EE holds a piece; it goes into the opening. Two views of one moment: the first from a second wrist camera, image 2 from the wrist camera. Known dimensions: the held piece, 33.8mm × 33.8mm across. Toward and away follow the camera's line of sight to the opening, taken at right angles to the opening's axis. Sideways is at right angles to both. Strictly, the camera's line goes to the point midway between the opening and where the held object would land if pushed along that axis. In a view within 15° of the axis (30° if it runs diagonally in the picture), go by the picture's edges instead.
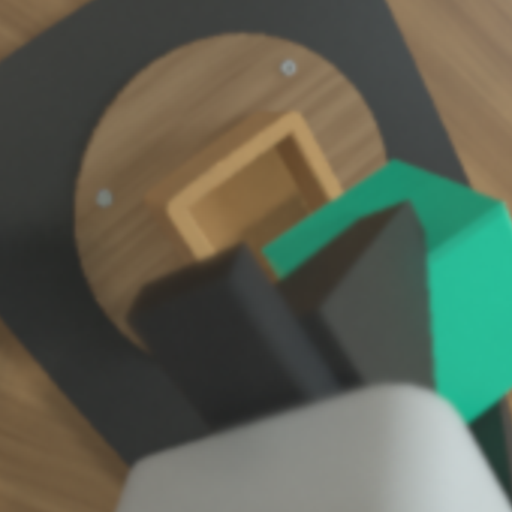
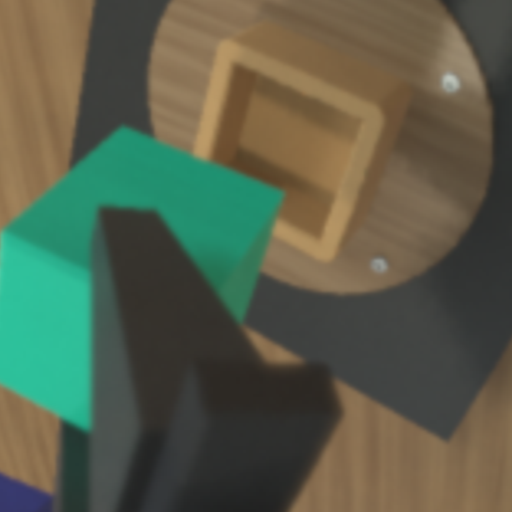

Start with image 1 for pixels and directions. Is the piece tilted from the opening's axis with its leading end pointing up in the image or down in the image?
Up
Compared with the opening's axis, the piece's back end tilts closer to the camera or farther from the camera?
Closer
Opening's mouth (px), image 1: x=272, y=222
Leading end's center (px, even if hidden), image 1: x=361, y=264
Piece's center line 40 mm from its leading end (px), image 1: x=455, y=329
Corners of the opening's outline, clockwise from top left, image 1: x=188, y=209, x=291, y=133, x=348, y=235, x=255, y=311
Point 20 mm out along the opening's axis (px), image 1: x=307, y=234
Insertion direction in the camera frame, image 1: [-0.60, -0.27, 0.75]
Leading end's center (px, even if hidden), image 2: x=186, y=226
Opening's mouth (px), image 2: x=278, y=153
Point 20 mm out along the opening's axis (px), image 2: x=238, y=185
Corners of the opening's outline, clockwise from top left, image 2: x=233, y=63, x=361, y=122, x=319, y=241, x=204, y=181
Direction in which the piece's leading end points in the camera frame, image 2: [0.51, -0.41, 0.76]
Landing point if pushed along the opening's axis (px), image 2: x=284, y=147
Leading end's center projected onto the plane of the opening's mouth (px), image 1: x=273, y=232
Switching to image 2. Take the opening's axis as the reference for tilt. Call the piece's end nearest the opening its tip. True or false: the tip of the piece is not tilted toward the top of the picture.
False
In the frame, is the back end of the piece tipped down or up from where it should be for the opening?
down
